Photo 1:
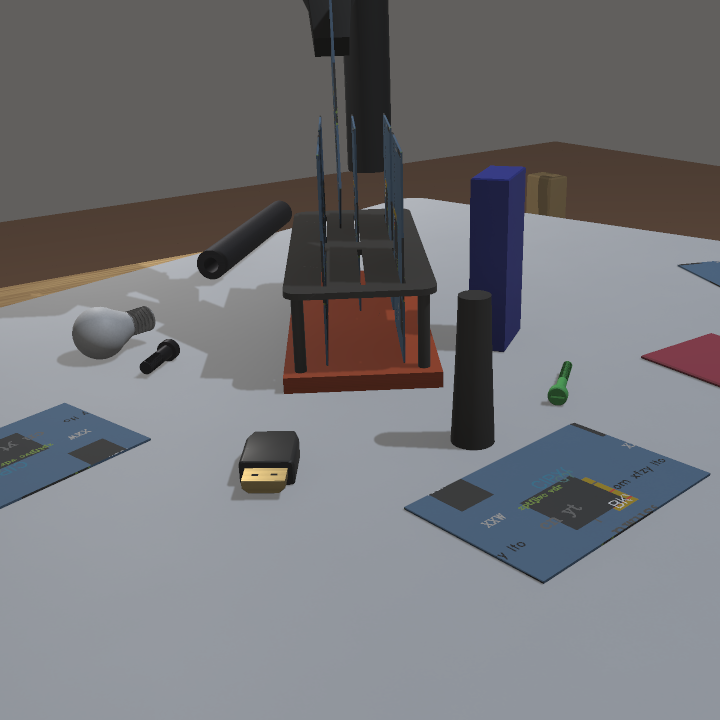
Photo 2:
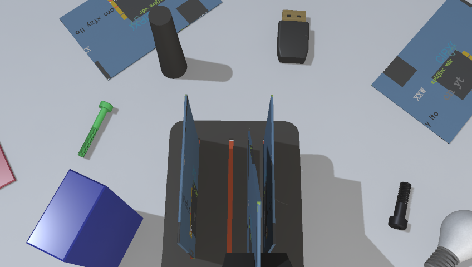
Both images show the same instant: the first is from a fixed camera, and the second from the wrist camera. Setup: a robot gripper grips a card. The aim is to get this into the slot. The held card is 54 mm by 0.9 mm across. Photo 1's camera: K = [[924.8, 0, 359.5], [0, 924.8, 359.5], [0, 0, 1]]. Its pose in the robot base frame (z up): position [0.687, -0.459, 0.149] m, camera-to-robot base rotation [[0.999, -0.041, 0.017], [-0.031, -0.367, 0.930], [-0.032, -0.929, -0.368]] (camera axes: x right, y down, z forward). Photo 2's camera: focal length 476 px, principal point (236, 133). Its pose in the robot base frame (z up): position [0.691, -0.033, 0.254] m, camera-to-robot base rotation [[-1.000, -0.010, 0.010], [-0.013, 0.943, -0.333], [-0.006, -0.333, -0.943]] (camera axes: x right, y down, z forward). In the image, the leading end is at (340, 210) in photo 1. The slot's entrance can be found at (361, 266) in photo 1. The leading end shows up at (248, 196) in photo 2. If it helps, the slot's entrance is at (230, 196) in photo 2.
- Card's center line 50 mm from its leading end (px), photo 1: (334, 97)
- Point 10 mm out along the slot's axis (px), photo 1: (360, 243)
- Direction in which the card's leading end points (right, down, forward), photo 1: [0.05, 0.99, -0.15]
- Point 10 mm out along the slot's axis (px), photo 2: (229, 191)
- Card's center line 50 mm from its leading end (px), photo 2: (252, 249)
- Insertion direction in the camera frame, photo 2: [0.01, 0.33, 0.94]
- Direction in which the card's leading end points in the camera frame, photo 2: [0.00, -0.18, 0.98]
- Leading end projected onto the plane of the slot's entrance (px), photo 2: (247, 207)
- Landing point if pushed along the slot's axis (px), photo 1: (342, 263)

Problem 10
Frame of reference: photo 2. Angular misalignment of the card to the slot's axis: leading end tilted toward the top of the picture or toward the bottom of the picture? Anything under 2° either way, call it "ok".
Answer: Up

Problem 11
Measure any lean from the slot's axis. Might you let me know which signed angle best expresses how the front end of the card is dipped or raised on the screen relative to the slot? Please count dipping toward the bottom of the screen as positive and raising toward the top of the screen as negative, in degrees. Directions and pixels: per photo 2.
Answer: -30°

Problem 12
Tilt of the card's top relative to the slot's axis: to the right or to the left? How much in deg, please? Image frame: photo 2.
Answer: 0°

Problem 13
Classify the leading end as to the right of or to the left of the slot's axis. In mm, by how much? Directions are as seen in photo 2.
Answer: Right, 8 mm

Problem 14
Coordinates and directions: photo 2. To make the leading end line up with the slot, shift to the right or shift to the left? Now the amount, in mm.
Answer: Left, 8 mm

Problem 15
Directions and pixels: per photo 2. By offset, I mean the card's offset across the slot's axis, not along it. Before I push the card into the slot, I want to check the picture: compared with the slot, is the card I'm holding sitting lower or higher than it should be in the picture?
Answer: lower

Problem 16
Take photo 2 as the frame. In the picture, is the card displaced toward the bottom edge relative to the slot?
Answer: Yes
